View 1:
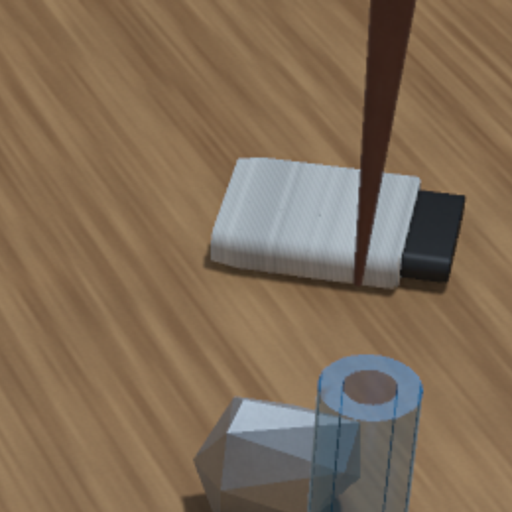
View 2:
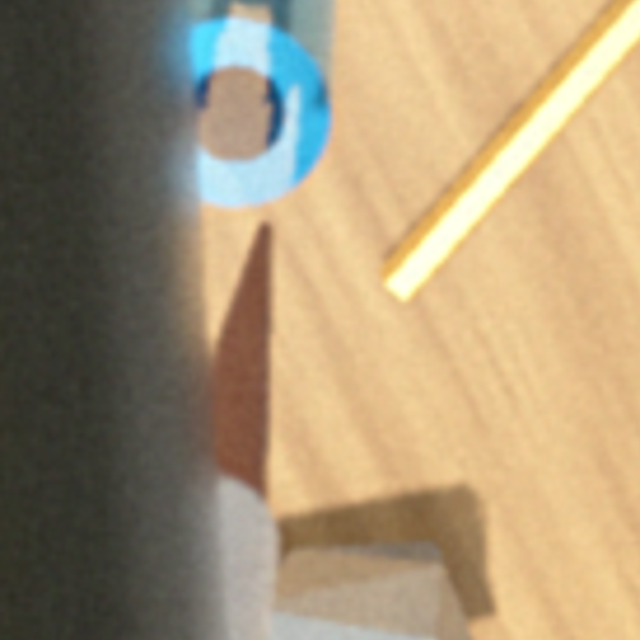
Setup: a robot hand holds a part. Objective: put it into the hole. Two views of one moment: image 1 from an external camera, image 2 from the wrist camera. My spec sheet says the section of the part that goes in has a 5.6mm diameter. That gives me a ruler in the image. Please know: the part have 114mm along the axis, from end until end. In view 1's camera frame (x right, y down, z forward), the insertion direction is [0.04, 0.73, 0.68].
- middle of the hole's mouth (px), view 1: [370, 387]
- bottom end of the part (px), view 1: [357, 283]
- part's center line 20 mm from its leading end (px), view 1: [373, 153]
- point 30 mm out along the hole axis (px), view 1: [390, 191]
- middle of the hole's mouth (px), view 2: [234, 114]
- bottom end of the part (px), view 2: [265, 230]
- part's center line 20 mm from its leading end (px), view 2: [245, 336]
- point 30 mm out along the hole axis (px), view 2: [210, 279]
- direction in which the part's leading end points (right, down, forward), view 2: [0.01, -0.34, 0.94]
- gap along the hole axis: 14.0 mm
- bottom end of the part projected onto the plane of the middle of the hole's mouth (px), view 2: [272, 156]
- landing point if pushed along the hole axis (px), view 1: [349, 371]
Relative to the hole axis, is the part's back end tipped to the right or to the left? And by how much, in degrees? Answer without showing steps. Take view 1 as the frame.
right, 1°
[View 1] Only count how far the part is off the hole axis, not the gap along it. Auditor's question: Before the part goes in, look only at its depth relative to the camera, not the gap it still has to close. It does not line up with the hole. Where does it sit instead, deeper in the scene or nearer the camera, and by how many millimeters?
Deeper in the scene, 2.8 mm
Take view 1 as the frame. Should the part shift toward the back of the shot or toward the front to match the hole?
Toward the front
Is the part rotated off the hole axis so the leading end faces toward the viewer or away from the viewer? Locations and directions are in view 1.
away
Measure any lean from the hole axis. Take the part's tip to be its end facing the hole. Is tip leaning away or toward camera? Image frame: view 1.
away
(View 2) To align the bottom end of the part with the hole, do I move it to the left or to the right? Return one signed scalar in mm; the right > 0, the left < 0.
-2.9
